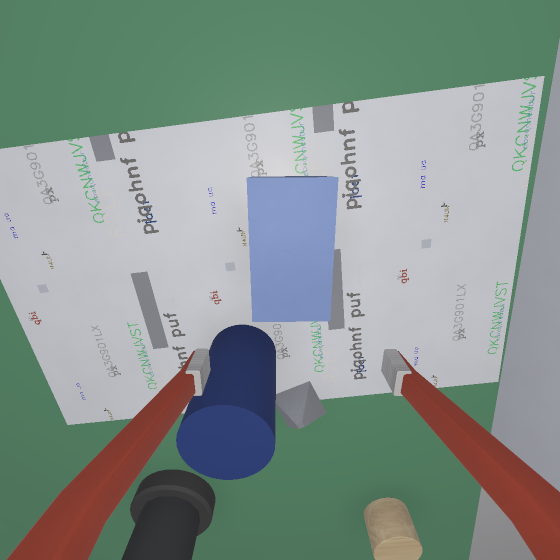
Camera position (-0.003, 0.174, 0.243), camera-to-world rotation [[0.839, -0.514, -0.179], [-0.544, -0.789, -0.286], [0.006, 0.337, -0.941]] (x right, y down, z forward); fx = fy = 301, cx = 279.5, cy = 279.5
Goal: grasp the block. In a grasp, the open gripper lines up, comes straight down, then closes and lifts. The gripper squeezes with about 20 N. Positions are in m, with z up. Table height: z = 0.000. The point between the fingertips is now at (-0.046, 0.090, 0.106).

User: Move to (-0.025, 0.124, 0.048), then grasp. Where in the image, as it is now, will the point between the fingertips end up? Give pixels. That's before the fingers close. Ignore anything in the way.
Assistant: (292, 257)

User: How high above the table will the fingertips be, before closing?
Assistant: 0.048 m

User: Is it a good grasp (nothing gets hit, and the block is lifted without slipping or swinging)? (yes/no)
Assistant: yes
